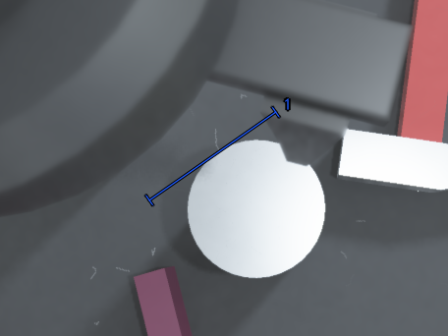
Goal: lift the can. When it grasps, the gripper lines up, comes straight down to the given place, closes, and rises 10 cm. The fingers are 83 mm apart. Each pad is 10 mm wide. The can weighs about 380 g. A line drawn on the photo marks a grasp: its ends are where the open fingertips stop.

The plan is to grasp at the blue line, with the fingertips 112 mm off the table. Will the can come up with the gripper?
No.
